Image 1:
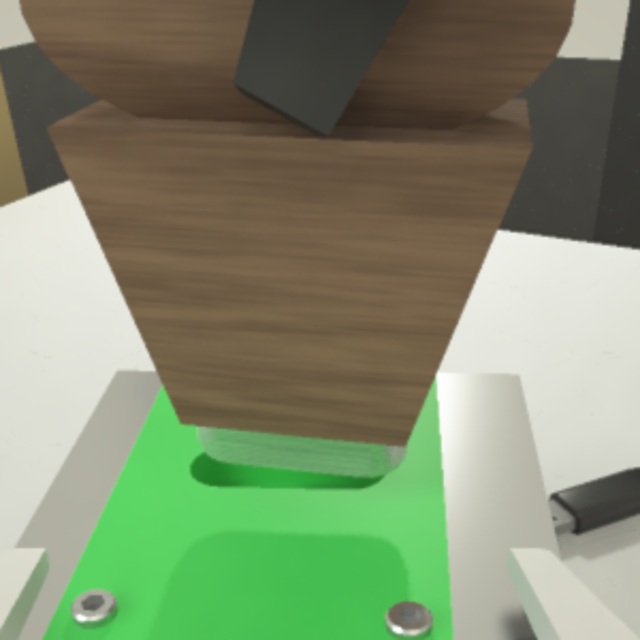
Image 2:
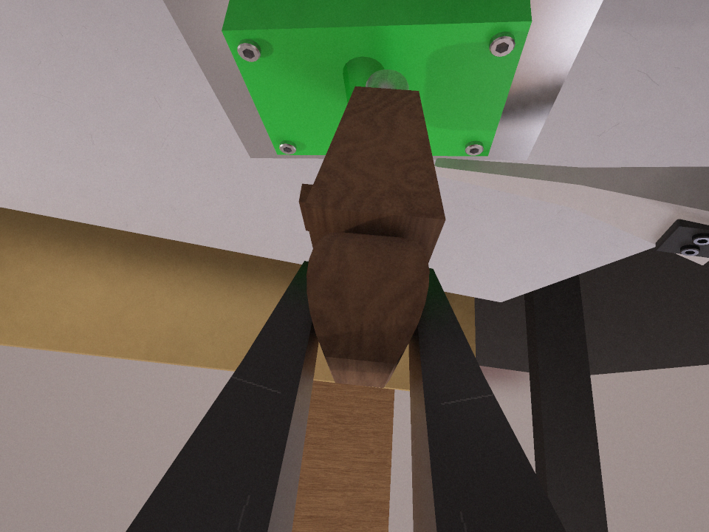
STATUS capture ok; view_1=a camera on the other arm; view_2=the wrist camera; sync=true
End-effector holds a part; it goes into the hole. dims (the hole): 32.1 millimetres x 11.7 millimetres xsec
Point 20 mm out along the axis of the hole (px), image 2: (361, 157)
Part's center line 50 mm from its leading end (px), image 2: (369, 277)
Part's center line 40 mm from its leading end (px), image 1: (300, 179)
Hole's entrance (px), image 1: (287, 467)
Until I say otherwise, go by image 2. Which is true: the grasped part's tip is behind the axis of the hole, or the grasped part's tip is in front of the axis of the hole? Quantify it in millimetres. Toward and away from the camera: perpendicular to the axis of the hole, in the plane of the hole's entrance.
In front, 3.8 mm
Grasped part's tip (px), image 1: (301, 450)
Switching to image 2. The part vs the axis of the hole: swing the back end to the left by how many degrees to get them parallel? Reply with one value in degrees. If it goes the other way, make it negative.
-1
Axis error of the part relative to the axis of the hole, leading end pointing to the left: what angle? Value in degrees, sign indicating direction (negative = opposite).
-1
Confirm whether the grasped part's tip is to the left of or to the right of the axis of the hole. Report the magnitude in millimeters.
Right, 5.6 mm
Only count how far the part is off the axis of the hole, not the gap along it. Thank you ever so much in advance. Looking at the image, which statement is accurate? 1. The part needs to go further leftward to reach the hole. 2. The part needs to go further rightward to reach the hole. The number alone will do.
1
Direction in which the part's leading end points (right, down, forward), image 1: [0.00, 0.83, 0.56]
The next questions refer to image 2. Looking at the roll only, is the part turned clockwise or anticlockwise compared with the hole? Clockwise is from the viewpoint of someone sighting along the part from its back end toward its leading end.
Clockwise
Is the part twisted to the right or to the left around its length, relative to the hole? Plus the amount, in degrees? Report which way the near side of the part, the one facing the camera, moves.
Right, 5°
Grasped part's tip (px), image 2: (385, 113)
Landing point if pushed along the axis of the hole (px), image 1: (303, 489)
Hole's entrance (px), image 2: (366, 100)
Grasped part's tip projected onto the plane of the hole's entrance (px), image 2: (386, 92)
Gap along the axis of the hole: 7.2 mm
